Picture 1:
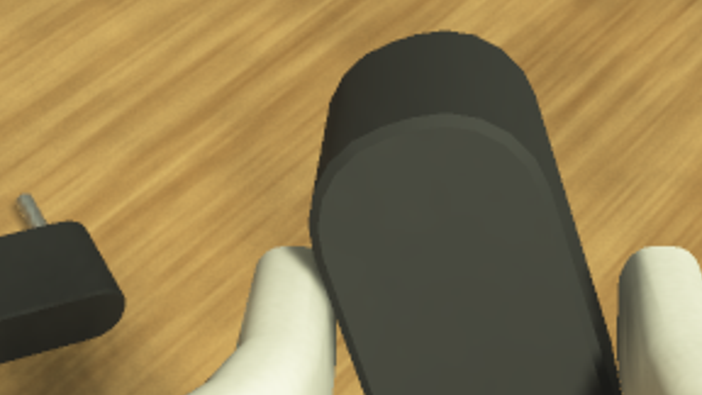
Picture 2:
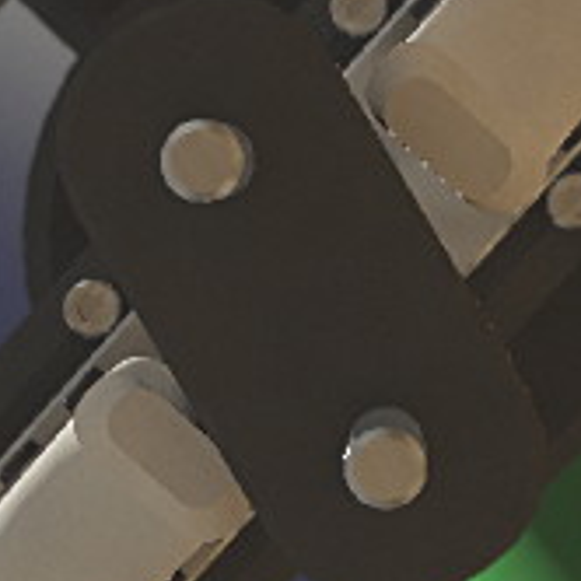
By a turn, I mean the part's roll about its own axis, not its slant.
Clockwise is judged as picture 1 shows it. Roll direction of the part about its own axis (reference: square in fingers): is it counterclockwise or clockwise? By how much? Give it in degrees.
Counterclockwise, 17°
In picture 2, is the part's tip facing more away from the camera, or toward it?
Toward
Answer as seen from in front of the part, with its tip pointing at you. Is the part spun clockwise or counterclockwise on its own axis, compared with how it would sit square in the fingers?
Clockwise
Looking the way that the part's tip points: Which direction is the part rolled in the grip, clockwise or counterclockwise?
Counterclockwise
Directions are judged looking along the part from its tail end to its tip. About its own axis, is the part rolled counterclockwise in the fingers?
Yes
